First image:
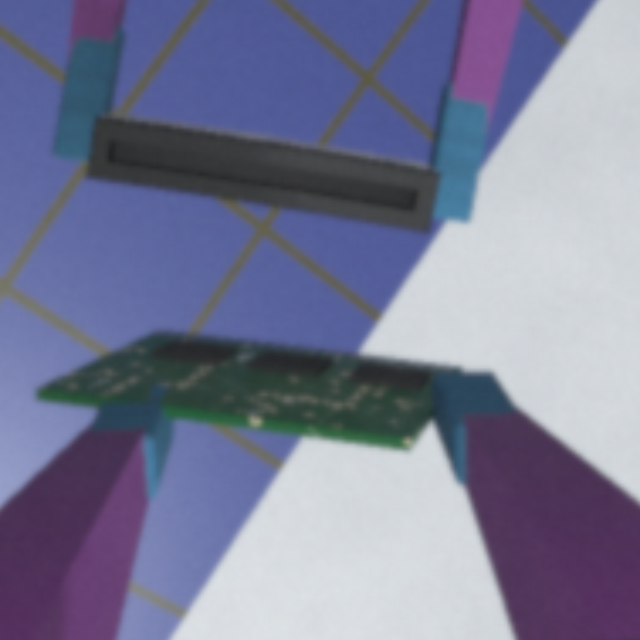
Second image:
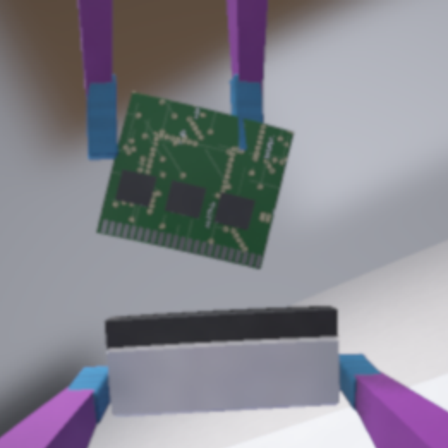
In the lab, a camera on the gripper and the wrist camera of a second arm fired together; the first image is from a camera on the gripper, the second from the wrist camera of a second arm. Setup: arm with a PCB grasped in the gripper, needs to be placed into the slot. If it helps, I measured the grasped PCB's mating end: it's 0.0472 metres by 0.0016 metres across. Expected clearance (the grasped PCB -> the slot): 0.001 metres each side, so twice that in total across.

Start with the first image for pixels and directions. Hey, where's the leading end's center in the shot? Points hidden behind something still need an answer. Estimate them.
[306, 351]
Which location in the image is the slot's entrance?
[262, 174]
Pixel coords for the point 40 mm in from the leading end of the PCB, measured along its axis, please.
[217, 415]
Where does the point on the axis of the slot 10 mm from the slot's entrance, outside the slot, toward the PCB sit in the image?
[261, 179]
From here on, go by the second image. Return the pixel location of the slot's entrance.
[220, 311]
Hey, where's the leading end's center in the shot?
[178, 250]
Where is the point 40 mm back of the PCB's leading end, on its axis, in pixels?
[212, 115]
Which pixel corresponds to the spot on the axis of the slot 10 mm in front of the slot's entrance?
[218, 270]
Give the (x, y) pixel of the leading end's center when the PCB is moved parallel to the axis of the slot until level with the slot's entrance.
[181, 307]
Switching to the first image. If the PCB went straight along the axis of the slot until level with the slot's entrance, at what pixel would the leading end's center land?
[305, 330]
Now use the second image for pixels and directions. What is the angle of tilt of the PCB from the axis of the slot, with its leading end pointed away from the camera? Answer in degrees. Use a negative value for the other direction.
-1
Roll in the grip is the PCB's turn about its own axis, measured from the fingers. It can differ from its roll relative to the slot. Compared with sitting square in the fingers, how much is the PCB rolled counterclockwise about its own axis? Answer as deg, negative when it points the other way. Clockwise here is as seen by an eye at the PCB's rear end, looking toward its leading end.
-6
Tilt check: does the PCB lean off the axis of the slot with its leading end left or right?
left
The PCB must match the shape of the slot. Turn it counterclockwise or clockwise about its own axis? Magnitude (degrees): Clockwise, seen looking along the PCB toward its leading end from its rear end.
clockwise, 6°
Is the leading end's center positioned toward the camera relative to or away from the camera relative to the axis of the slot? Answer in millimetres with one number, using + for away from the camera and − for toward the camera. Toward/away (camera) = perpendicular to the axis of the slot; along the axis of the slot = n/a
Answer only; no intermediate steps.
24.2
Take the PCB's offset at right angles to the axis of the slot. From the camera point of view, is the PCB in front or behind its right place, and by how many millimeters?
Behind, 24.2 mm
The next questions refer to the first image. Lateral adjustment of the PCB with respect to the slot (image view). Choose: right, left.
Left
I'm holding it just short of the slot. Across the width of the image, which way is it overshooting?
To the right.
